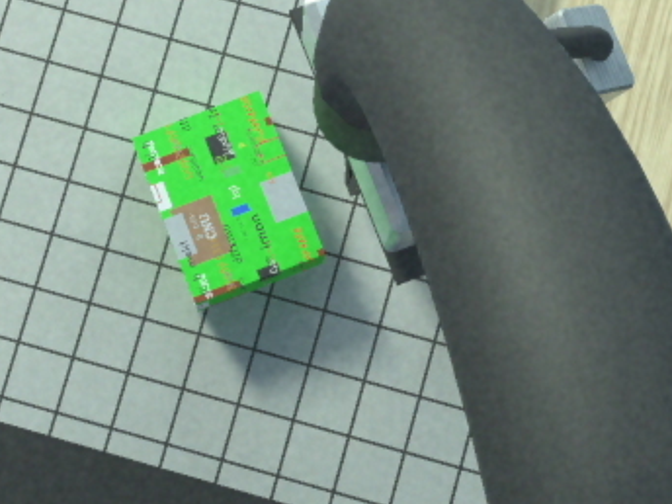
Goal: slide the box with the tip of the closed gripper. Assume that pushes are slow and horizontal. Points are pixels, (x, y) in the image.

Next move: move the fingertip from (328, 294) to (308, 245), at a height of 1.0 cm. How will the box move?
It slides, and turns counterclockwise by about 10° (seen from above).
